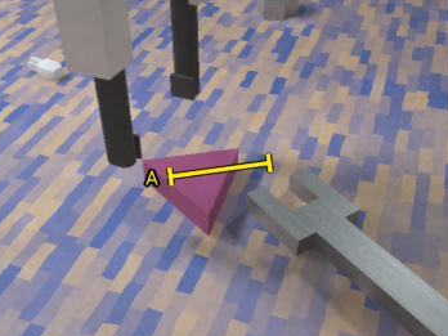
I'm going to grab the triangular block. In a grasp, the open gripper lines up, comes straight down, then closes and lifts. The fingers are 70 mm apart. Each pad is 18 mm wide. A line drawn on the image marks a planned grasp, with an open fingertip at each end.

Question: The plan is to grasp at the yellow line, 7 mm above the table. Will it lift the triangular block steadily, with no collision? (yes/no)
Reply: no
